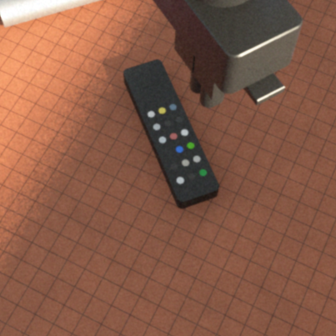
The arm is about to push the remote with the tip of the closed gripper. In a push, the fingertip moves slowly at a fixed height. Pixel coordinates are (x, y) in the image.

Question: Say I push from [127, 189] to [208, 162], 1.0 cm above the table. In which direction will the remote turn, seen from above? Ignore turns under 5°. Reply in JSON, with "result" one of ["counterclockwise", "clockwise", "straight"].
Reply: {"result": "counterclockwise"}
